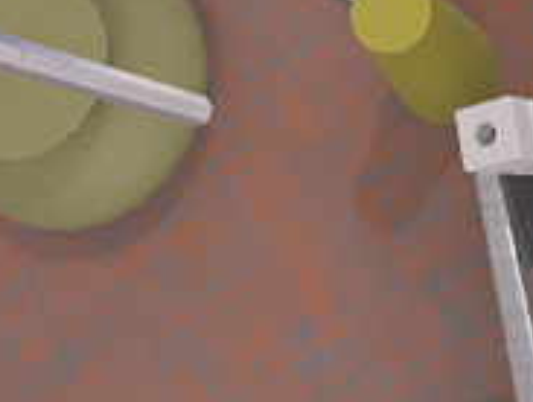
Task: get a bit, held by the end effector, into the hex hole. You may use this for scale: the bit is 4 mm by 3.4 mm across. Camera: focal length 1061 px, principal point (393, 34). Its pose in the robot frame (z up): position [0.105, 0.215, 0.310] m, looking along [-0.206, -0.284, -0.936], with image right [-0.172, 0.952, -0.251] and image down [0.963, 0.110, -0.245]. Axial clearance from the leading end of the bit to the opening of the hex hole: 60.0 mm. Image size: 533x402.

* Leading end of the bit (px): (202, 112)
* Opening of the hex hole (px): (485, 134)
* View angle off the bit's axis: 50°
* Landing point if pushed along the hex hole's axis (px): (464, 136)
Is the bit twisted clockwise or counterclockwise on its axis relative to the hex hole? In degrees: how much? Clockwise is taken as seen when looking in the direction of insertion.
Can't tell exactly from this view: probably between 15° clockwise and 20° counterclockwise. A closer look or another angle would help.
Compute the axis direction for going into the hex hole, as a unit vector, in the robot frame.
[-0.15, 0.38, -0.91]
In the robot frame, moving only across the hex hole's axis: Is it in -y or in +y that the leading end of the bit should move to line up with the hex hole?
+y
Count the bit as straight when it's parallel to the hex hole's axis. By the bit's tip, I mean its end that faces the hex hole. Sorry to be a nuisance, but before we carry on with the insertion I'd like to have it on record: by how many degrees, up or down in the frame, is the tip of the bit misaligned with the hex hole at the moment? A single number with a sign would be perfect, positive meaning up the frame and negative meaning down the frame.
-9°
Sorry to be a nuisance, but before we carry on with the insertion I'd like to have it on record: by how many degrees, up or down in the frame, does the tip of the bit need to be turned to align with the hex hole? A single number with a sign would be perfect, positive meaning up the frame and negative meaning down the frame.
+9°
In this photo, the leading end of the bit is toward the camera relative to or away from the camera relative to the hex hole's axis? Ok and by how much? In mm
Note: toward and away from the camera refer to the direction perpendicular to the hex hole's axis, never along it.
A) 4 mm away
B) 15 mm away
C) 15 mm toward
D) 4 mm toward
A
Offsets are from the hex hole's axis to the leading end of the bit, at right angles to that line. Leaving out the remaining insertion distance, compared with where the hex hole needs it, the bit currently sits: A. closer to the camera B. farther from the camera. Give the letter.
B
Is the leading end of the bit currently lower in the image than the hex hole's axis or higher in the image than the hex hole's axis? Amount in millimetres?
1 mm lower
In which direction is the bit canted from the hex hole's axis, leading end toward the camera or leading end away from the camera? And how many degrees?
1° toward
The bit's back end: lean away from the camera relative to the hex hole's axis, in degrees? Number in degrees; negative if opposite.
1
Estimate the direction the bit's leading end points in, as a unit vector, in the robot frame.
[0.01, 0.40, -0.92]
